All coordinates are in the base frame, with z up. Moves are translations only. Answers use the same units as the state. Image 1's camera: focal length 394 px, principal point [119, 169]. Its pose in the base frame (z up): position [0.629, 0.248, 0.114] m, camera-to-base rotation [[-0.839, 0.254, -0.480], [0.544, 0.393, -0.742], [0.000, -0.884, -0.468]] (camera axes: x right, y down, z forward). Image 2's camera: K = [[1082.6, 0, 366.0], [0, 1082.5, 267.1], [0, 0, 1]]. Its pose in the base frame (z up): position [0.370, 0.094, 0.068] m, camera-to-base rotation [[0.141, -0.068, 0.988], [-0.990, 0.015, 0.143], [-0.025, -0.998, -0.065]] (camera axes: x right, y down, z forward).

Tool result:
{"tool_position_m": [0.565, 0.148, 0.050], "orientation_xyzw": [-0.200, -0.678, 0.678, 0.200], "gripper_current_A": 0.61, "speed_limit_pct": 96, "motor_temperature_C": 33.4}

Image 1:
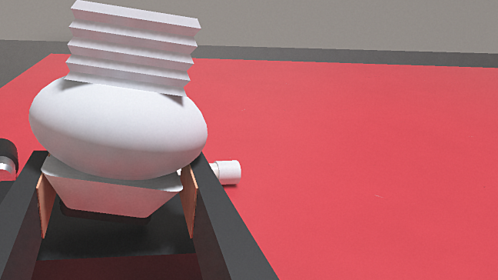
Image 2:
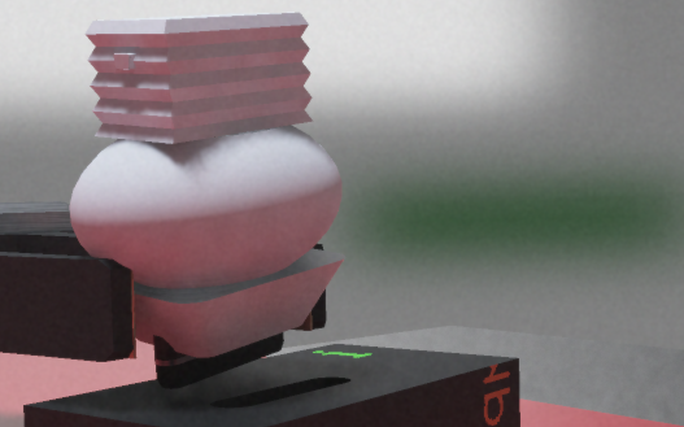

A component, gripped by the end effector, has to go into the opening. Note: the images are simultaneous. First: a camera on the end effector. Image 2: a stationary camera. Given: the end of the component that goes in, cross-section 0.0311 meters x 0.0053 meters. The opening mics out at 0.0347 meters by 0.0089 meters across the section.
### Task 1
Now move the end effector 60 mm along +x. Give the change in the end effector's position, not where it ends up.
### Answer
[0.060, 0.000, 0.000]
